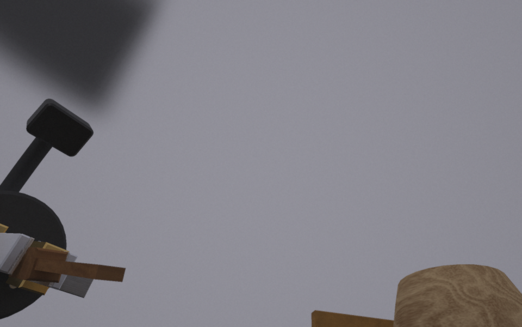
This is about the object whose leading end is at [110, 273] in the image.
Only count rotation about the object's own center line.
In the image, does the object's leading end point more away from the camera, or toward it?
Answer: Toward
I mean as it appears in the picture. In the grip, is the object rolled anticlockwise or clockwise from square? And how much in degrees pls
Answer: Anticlockwise, 13°
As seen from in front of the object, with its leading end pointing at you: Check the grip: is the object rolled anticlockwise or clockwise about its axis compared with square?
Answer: Anticlockwise
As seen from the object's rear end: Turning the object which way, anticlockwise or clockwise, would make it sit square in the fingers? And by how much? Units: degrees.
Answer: Anticlockwise, 13°
